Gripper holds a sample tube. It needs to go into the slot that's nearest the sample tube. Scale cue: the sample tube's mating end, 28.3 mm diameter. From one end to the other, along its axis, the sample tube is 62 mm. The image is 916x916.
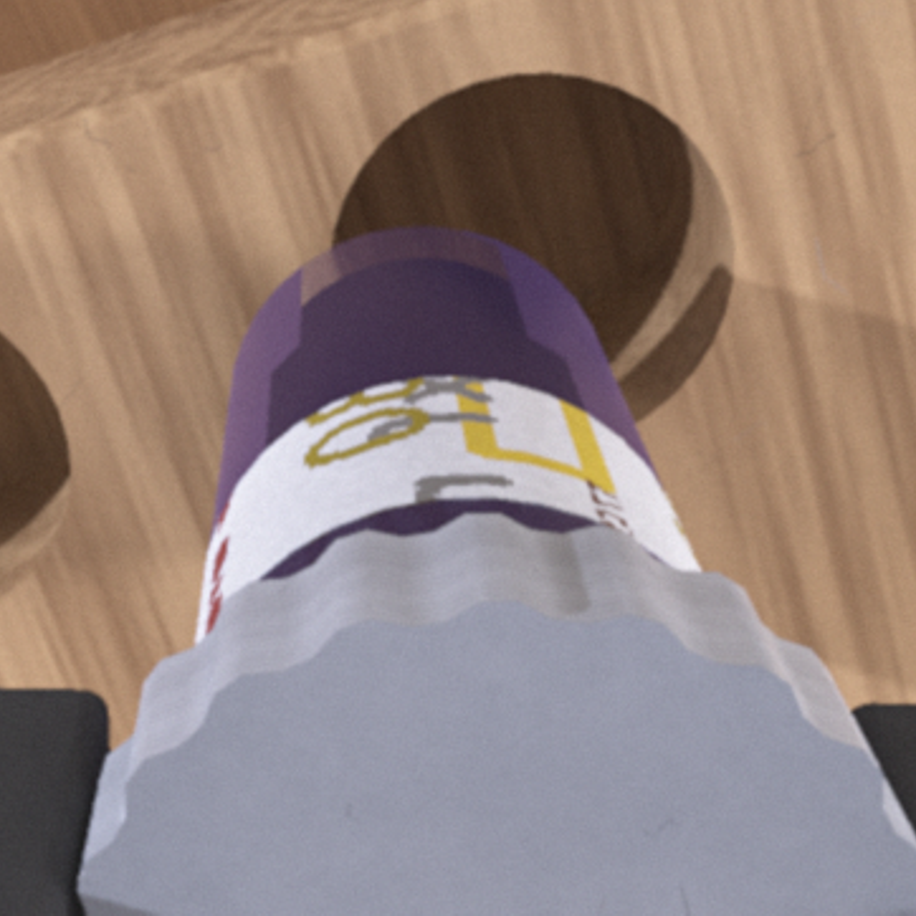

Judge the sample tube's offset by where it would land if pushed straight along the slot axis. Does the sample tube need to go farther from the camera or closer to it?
Closer to the camera, by 6 mm.
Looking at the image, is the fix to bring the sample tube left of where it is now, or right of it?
The fix is to bring it right.
